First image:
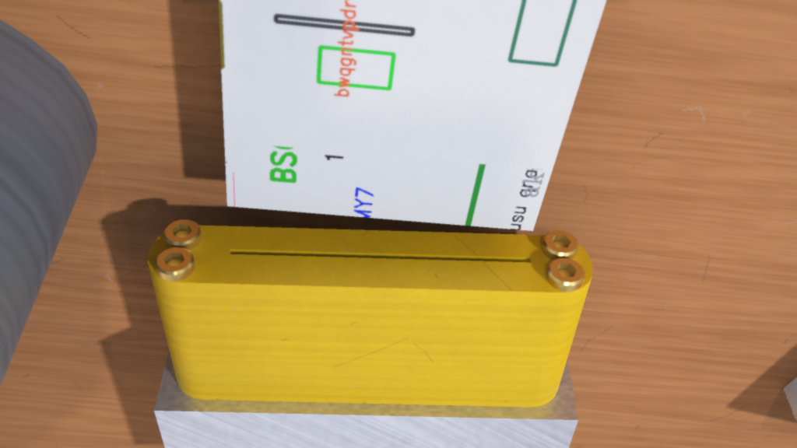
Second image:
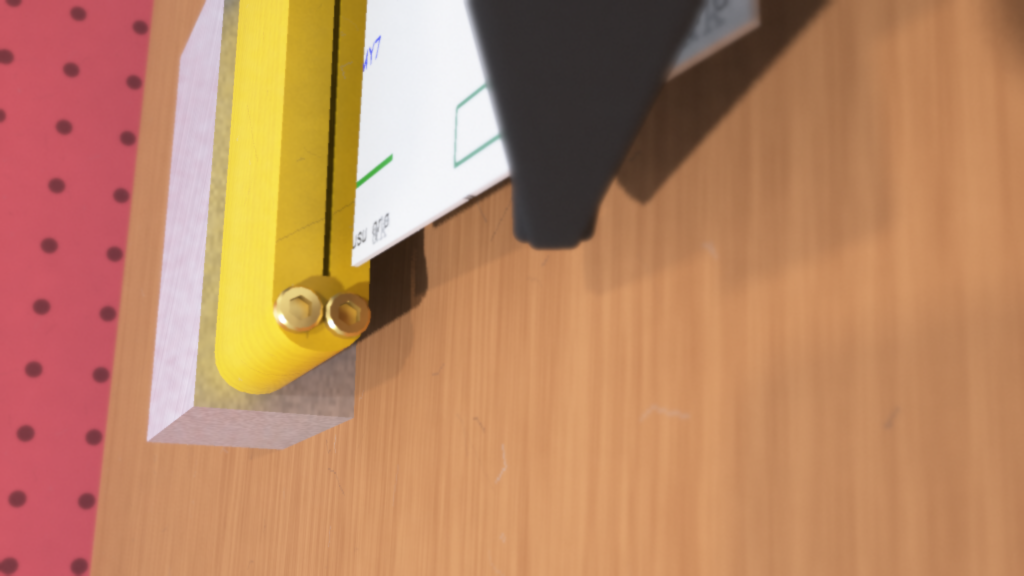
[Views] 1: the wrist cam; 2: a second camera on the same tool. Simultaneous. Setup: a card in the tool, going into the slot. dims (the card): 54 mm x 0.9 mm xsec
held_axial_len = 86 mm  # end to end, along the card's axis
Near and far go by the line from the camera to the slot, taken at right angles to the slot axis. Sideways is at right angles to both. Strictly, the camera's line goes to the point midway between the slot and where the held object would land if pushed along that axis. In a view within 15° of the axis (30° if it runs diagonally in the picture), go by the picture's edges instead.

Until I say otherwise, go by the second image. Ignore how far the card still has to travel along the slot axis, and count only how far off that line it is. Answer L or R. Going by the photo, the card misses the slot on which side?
R

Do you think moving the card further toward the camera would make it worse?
No

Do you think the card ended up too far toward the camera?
No

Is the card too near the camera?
No

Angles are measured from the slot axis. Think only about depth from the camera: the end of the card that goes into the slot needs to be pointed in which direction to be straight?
Toward the camera

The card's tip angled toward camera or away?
away
